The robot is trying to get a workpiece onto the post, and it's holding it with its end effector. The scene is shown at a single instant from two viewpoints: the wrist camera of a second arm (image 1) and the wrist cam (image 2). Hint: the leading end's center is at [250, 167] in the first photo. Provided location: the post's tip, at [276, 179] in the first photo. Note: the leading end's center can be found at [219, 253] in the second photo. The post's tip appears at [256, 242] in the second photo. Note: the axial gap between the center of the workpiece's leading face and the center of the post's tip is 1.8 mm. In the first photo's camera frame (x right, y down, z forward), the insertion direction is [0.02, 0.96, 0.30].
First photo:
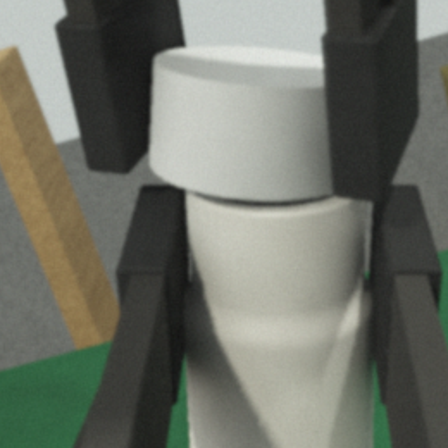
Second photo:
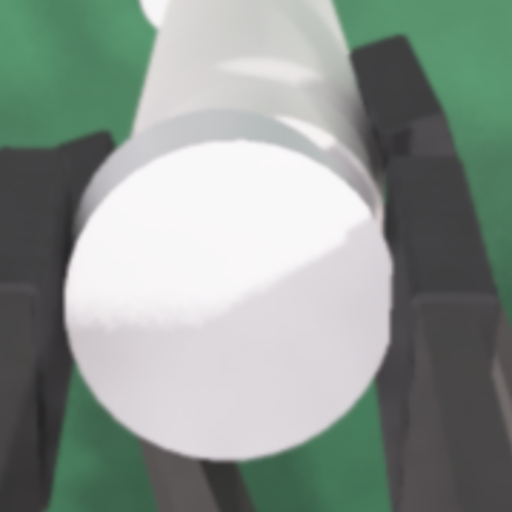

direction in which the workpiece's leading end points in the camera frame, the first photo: [-0.08, 0.96, 0.26]
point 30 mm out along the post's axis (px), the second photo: [261, 364]
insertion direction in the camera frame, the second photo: [0.02, -0.24, 0.97]
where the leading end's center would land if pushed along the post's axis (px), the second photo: [219, 247]
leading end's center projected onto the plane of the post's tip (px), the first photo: [251, 178]

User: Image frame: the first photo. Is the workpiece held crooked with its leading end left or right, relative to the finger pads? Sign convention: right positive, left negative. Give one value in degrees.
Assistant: -5

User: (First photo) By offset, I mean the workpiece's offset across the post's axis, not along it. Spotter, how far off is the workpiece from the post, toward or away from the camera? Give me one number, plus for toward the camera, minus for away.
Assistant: -0.8 mm

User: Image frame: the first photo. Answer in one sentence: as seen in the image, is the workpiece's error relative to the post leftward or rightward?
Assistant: Its error is leftward.

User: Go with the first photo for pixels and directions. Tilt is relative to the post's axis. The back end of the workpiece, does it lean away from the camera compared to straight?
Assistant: Yes

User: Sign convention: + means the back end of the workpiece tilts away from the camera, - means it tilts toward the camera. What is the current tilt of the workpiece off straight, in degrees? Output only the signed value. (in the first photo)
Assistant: +2

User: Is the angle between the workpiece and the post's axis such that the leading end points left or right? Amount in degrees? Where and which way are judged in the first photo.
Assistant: 6° left

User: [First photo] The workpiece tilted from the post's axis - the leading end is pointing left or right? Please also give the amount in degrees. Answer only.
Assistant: 6° left
